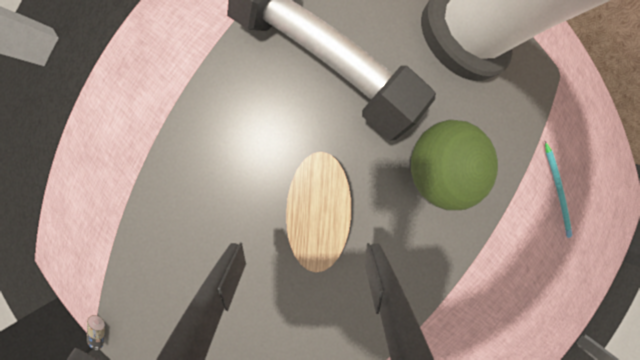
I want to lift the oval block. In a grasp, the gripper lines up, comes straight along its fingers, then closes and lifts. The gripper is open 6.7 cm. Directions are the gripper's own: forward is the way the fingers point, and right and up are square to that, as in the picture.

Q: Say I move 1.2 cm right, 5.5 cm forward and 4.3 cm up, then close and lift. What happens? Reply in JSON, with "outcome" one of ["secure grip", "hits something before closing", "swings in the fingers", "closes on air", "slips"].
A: {"outcome": "slips"}

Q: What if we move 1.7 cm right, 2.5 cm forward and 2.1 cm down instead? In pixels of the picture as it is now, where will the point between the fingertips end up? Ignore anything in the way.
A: (332, 257)

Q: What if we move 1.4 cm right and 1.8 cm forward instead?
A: (328, 237)
